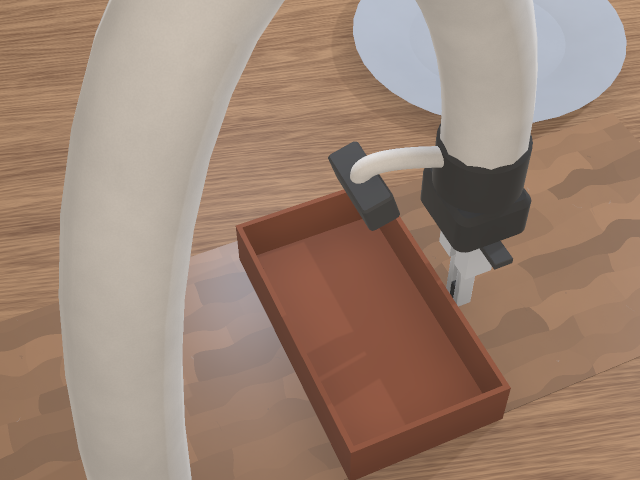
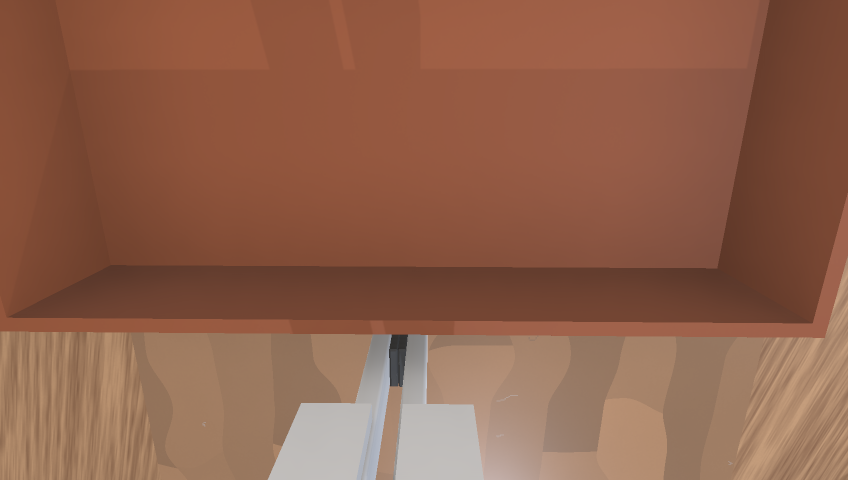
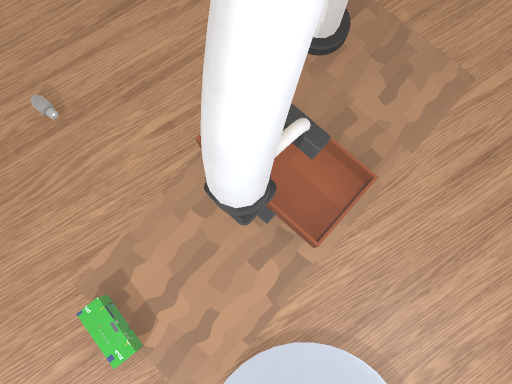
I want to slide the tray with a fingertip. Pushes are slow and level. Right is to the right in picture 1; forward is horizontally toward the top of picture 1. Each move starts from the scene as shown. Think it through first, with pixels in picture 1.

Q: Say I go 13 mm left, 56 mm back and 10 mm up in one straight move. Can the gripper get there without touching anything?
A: Path of the gripper's tip: [457, 297] to [447, 351]
Height above the table: 7 mm to 16 mm
After 20 mm, a finger hits the tray at [447, 290].
Answer: No

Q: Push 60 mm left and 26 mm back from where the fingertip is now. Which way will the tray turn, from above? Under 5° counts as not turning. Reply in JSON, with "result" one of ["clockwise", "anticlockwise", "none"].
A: Center of mass: [363, 324]
Path: [457, 297] to [382, 325]
Looking along the push, its line passes 3 mm left of the center of mass.
That leaves almost no lever to turn it.
Answer: {"result": "none"}

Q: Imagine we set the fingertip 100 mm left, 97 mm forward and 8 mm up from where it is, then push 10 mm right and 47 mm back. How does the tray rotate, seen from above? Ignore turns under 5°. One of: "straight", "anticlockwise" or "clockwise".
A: Center of mass: [363, 324]
Path: [328, 197] to [341, 241]
Looking along the push, its line passes 1 mm left of the center of mass.
That leaves almost no lever to turn it.
Answer: straight

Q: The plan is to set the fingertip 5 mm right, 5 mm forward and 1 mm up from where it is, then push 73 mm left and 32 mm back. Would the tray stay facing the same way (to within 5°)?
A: Center of mass: [363, 324]
Path: [463, 291] to [371, 325]
The line of the push goes through the center of mass.
That leaves almost no lever to turn it.
Answer: Yes

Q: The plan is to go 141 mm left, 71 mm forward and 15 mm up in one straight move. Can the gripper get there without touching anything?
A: Path of the gripper's tip: [457, 297] to [278, 216]
Height above the table: 7 mm to 22 mm
After 18 mm, a finger hits the tray at [428, 260].
Answer: No.

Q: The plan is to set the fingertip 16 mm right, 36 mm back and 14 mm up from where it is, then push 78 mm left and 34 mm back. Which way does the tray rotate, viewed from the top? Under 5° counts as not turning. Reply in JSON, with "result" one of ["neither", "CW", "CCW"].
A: Center of mass: [363, 324]
Path: [485, 326] to [383, 365]
Looking along the push, its line passes 43 mm left of the center of mass.
Pushing on the left turns it clockwise.
Answer: {"result": "CW"}

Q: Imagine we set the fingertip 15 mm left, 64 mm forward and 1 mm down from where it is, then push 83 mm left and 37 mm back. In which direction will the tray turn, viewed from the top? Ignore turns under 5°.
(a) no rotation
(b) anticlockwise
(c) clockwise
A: Center of mass: [363, 324]
Path: [433, 234] to [331, 270]
Looking along the push, its line passes 62 mm right of the center of mass.
Pushing on the right turns it counterclockwise.
Answer: b

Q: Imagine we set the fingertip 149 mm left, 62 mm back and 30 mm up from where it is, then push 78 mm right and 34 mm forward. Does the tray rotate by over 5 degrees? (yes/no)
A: Center of mass: [363, 324]
Path: [262, 344] to [369, 304]
The line of the push goes through the center of mass.
That leaves almost no lever to turn it.
Answer: no
